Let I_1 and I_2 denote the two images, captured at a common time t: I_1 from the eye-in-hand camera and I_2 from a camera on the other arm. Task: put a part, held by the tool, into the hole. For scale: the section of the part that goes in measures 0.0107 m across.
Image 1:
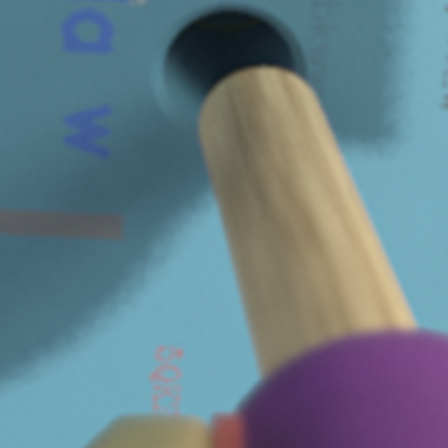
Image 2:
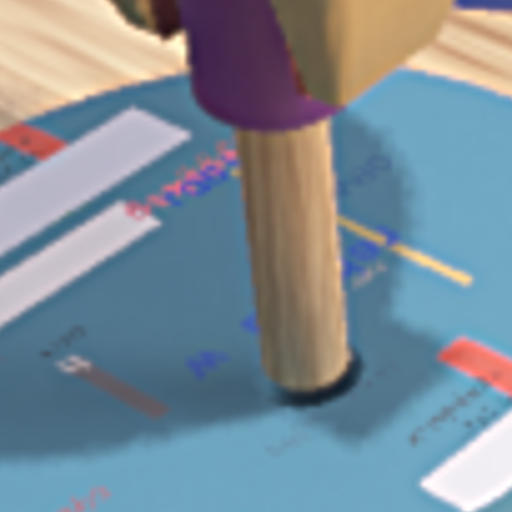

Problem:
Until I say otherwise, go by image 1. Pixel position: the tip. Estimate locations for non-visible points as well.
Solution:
x=256, y=115
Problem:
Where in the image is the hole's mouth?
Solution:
x=229, y=75
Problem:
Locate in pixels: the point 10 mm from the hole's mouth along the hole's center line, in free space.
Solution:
x=230, y=125
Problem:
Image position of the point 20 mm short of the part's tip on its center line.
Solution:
x=297, y=234
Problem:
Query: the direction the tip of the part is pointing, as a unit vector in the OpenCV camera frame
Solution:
[-0.11, -0.46, 0.88]
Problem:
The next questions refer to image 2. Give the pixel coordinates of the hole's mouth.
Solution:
x=308, y=372
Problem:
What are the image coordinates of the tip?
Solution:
x=305, y=368
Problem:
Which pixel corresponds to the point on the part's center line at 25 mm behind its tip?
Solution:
x=290, y=215
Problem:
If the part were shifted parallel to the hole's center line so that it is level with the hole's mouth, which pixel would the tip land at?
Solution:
x=309, y=389
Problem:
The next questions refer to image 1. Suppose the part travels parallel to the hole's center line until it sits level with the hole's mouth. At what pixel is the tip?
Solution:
x=255, y=99
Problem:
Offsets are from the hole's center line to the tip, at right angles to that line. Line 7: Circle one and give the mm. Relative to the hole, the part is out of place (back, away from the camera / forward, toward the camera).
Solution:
Back, away from the camera, 2.5 mm
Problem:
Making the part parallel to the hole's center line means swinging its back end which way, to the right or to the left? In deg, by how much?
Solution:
6.9 deg left
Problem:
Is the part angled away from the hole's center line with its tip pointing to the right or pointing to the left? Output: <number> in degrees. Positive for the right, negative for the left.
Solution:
-6.9
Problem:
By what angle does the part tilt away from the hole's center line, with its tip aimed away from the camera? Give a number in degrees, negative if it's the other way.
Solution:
-1.4
